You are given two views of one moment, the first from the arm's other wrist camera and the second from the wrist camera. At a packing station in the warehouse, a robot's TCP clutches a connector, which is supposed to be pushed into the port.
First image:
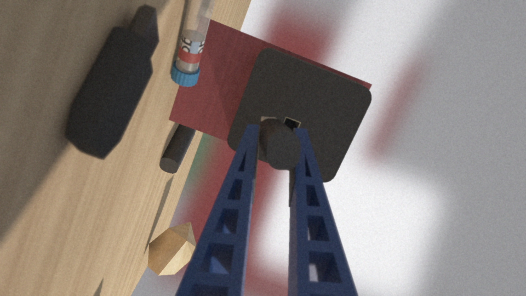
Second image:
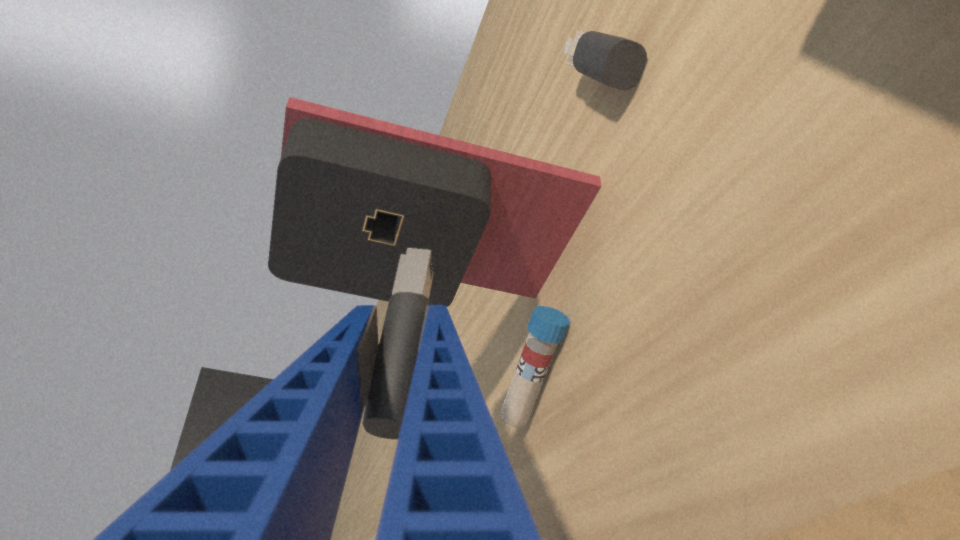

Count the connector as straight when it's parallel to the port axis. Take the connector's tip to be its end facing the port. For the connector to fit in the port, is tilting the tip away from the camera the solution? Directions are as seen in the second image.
Yes
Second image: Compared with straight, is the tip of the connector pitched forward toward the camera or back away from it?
The tip is pitched forward toward the camera.
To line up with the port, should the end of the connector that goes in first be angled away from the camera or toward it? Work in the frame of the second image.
away
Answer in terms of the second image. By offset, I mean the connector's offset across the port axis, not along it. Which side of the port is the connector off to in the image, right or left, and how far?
Right, 11.2 mm
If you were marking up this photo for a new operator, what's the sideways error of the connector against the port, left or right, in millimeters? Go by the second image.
Right, 11.2 mm
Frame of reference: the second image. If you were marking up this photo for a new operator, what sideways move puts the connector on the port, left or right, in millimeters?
Left, 11.2 mm
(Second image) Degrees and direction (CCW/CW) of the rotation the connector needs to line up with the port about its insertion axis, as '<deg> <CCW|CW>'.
17 CW
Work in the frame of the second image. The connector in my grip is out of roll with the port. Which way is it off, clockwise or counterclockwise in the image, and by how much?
Counterclockwise, by 17°.
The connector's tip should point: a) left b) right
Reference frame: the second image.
a
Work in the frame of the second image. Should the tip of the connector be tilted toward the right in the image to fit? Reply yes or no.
no
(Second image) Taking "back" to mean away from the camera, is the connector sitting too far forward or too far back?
too far back
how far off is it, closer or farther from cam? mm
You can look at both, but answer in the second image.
farther, 1.1 mm
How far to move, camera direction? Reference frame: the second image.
1.1 mm toward the camera.
